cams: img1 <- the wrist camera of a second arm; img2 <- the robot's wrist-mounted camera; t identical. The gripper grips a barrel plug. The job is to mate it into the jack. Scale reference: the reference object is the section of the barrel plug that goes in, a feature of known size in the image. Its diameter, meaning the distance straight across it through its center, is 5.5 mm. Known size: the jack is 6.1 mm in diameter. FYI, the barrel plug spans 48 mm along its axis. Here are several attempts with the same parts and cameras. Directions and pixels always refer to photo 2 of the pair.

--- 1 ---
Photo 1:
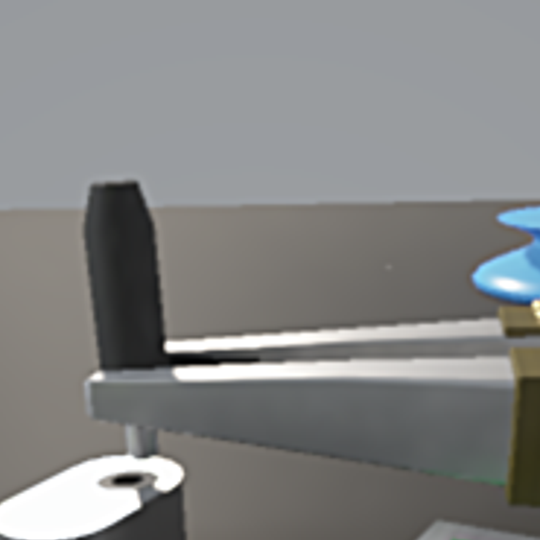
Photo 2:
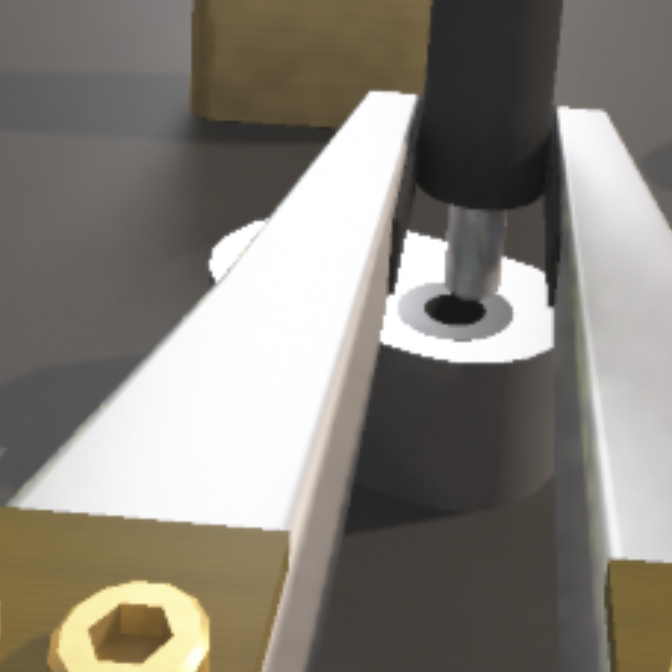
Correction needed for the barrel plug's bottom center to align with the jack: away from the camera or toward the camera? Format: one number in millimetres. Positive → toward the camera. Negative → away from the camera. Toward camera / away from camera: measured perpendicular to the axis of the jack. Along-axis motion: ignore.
-3.0

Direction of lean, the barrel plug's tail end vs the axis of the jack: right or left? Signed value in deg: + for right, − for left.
0

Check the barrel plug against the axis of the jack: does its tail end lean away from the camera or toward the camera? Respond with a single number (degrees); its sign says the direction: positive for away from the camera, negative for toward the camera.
1

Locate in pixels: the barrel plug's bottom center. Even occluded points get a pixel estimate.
(471,291)

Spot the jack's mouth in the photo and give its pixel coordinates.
(455,309)

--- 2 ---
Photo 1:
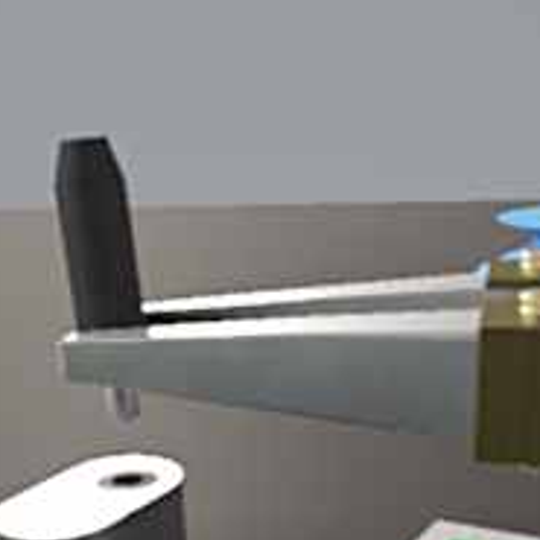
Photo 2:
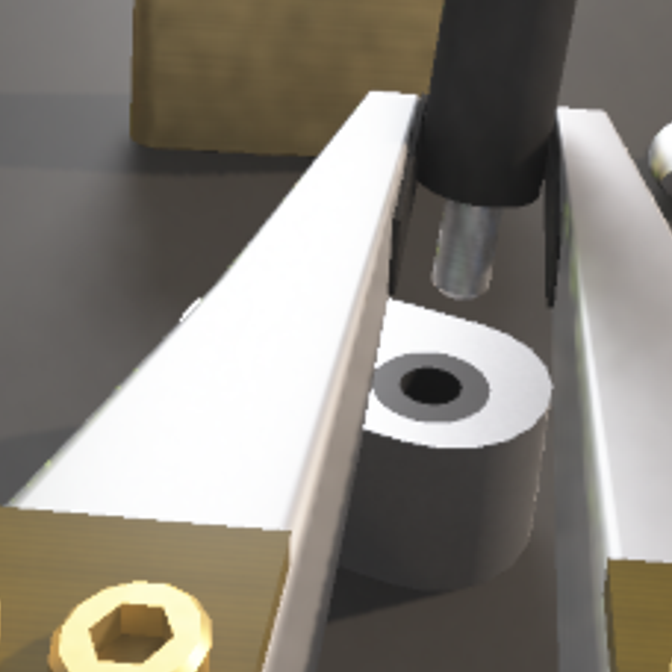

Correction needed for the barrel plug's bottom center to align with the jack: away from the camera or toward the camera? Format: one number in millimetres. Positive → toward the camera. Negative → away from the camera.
0.1

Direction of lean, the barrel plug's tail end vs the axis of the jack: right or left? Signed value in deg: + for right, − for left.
3

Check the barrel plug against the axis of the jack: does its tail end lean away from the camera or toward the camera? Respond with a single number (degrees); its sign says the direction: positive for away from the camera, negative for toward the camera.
5

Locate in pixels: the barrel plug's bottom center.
(458,290)

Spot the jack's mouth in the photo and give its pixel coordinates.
(430,386)
